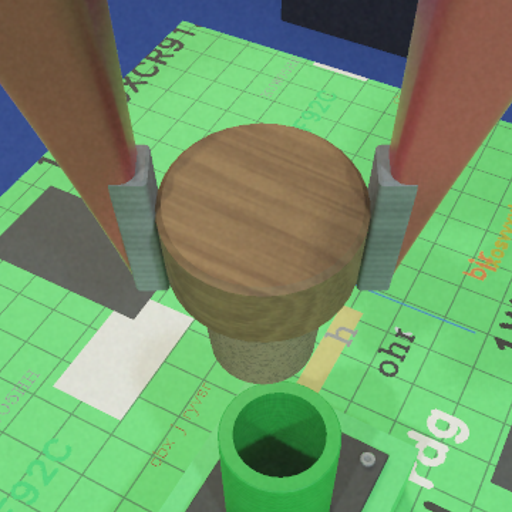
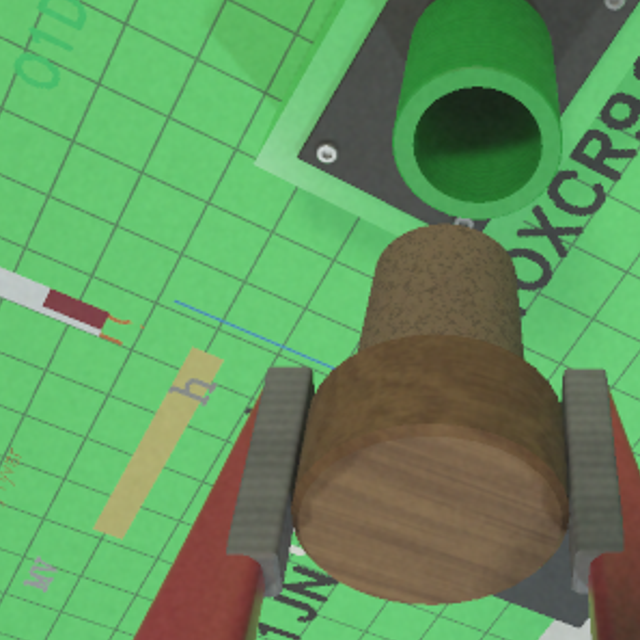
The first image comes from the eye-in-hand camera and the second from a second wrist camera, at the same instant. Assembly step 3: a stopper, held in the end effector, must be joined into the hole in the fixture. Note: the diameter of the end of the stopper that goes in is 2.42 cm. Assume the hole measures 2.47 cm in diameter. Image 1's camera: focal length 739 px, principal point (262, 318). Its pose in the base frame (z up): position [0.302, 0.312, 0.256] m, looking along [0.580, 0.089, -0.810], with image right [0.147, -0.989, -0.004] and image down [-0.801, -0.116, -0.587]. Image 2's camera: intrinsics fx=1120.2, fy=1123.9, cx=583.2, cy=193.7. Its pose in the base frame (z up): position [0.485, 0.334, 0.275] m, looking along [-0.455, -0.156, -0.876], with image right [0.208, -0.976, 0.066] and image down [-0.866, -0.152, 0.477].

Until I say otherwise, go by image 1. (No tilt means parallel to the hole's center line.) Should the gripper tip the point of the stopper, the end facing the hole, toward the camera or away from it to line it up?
Toward the camera
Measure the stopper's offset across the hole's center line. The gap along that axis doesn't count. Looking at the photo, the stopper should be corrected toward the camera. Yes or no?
No
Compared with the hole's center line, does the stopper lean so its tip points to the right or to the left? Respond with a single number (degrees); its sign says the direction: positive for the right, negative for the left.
0
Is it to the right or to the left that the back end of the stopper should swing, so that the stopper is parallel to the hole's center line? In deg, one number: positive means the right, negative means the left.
0
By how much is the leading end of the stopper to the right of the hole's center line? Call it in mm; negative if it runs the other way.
-4
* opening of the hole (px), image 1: (279, 433)
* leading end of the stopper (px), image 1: (262, 336)
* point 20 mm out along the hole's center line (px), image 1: (280, 395)
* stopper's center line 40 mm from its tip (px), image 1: (262, 223)
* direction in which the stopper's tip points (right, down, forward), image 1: [0.00, 0.48, 0.88]
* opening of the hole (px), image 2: (478, 146)
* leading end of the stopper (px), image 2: (445, 280)
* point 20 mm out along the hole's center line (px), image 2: (476, 196)
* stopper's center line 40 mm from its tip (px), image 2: (433, 485)
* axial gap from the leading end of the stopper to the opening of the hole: 46 mm
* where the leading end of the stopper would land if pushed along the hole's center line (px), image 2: (456, 149)
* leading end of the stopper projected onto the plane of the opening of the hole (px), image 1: (263, 436)
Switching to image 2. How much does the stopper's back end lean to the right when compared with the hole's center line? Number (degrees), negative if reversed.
1
